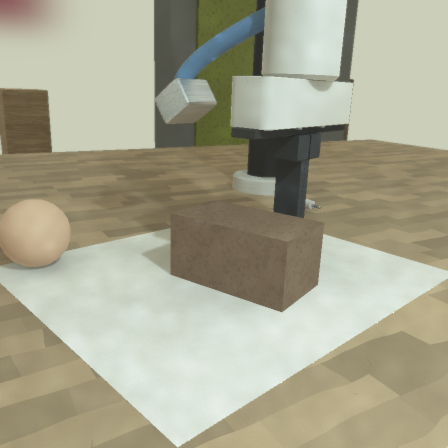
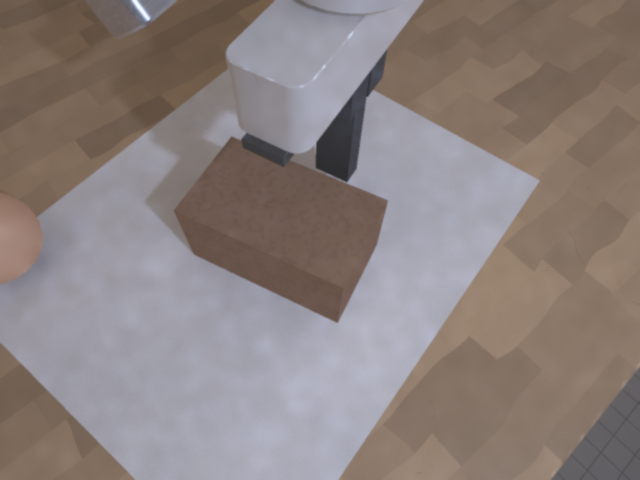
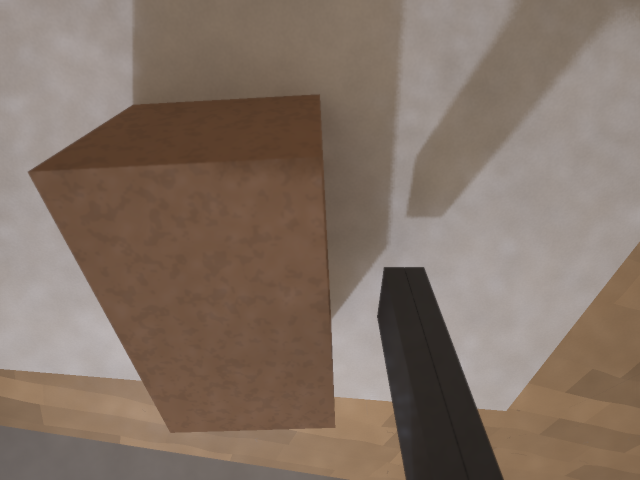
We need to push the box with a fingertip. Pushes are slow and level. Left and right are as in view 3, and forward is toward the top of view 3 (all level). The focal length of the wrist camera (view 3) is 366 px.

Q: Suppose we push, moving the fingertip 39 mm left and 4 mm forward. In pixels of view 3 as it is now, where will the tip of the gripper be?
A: (273, 281)

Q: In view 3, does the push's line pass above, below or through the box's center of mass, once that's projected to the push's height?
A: Through it

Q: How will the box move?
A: It slides along with almost no turn.

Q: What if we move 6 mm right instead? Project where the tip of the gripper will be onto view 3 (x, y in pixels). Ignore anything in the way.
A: (417, 291)

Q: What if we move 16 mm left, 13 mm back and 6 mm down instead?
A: (344, 308)
